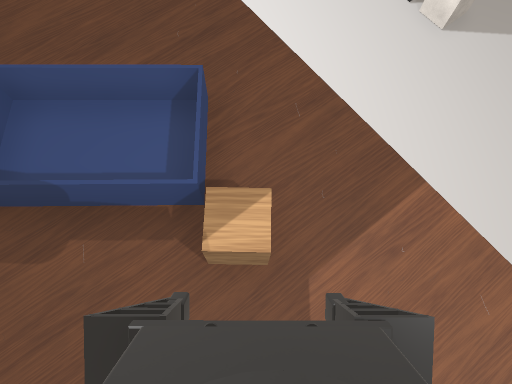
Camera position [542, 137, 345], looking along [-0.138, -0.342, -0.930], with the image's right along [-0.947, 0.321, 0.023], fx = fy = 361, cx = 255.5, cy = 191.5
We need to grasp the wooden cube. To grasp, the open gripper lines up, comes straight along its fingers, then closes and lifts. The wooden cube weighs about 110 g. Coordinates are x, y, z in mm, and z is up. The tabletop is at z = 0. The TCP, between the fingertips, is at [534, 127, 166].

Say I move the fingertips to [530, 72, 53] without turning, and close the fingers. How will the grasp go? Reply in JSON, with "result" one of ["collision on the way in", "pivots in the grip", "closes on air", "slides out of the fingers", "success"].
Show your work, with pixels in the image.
Open fingertips: [197, 247] and [275, 248]
Their height above the table: 53 mm
Way in: clear.
The fingers overlap it by 5 mm from their tips.
Width at the pads: 55 mm
Once gripped, the pads press on it head-on.
Weight: about 110 g
Center of mass: [238, 227]
The pads can hold that.
Answer: {"result": "success"}
